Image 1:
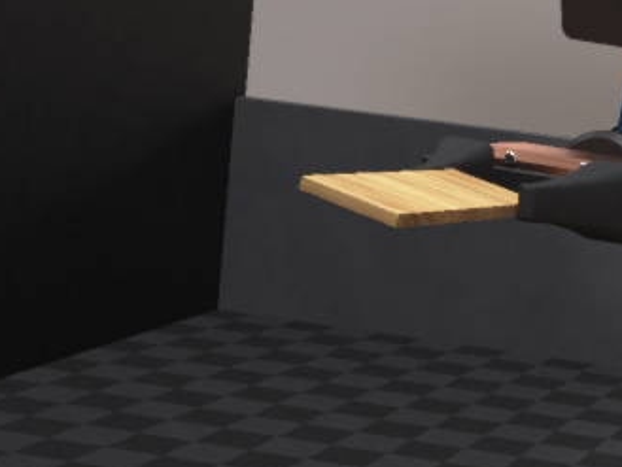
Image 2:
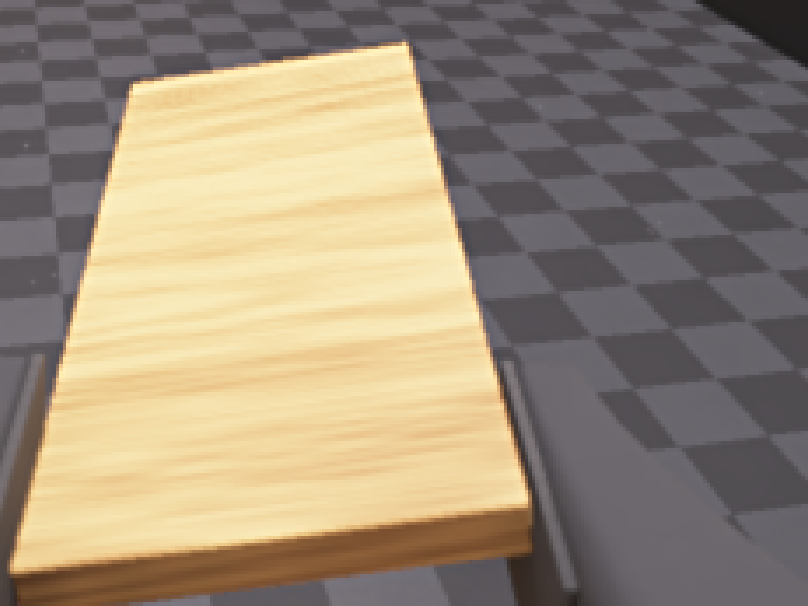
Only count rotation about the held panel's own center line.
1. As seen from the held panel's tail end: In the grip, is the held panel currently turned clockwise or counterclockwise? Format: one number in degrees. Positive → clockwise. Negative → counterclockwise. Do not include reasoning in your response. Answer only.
-10
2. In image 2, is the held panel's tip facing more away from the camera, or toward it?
Away
